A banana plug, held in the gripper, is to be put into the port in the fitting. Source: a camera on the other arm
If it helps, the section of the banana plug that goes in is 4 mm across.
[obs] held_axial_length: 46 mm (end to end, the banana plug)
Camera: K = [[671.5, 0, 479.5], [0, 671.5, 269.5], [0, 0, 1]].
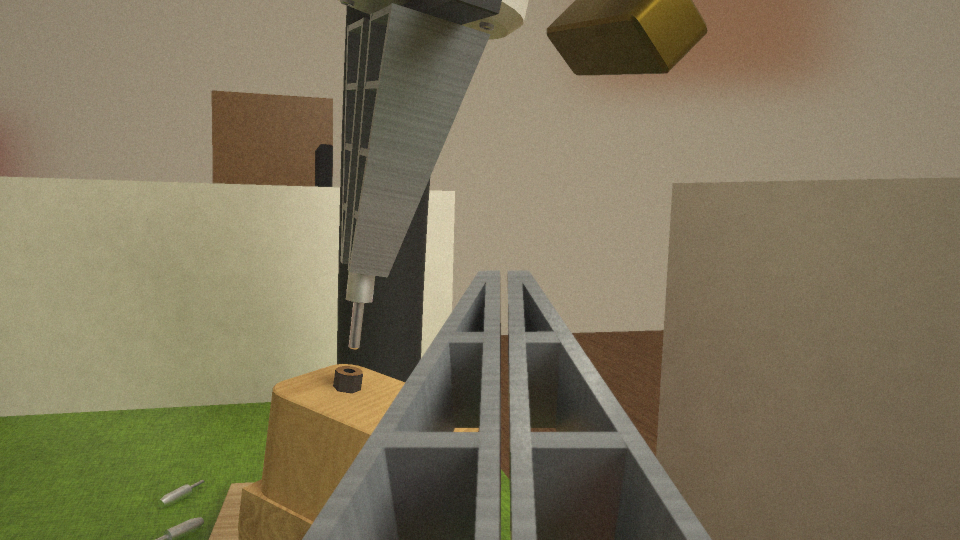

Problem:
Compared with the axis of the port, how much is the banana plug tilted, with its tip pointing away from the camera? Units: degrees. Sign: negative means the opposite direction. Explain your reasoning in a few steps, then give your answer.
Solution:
Tip at (353, 348)
20 mm back along its center line: (359, 295)
If it were straight, that would be at (361, 296)
The difference has a component of 1.3 px away from the camera
At about 0.66 px/mm, that's 1.3 / 0.66 = 2.0 mm
Its back end leans asin(2.0 / 20) = 6° that way, so its tip points towards the camera
=> -6
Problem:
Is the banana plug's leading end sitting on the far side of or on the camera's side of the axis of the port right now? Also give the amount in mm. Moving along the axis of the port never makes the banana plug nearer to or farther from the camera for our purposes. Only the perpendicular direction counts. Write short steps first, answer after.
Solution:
Tip at (353, 348), port at (349, 370)
Gap along the axis ≈ 15.8 mm
Pushed straight in, it lands at (348, 388)
Its miss has a component of 17.8 px towards the camera
Scale that way ≈ 0.94 px/mm
Offset = 17.8 / 0.94 = 18.9 mm
=> 18.9 mm to the camera's side
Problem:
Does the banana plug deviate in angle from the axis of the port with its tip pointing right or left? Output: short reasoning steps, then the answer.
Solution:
Tip at (353, 348)
20 mm back along its center line: (359, 295)
If it were straight, that would be at (361, 296)
The difference has a component of 1.7 px left
At about 2.78 px/mm, that's 1.7 / 2.78 = 0.6 mm
Its back end leans asin(0.6 / 20) = 2° that way, so its tip points right
=> Right
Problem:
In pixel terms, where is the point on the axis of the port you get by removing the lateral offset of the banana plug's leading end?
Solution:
(354, 333)
